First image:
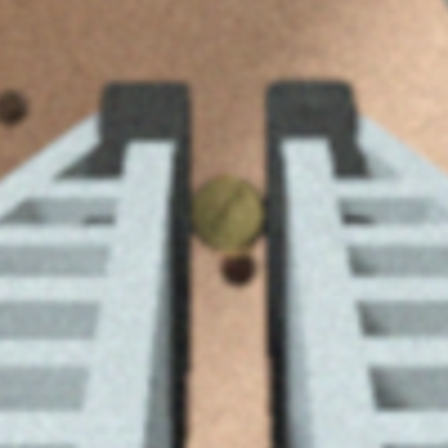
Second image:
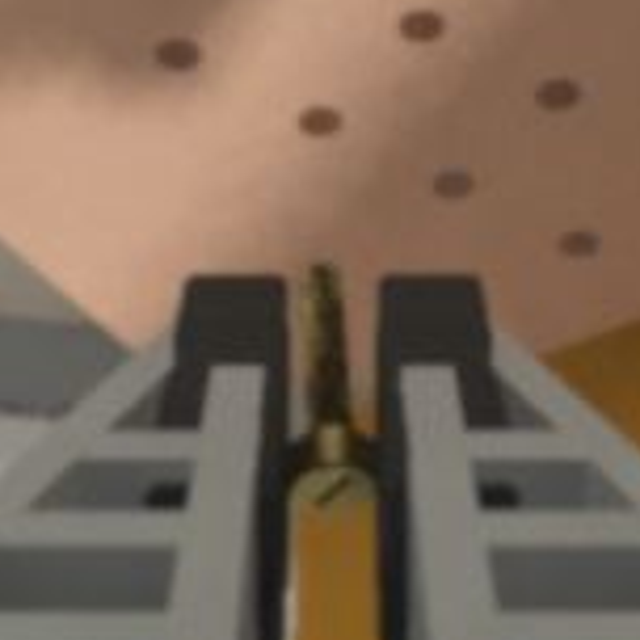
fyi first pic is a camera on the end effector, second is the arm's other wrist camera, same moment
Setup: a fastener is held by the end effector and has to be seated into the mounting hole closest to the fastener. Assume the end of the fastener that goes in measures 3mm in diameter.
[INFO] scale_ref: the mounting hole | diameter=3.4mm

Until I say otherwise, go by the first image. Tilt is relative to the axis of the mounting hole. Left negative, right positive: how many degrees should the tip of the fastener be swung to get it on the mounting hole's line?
-3°
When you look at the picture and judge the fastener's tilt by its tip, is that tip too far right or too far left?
The tip is too far right.
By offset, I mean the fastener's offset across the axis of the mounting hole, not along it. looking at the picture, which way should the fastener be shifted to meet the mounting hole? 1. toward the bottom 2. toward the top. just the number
1
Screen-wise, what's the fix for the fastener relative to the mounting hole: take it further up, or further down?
Take it further down on the screen.
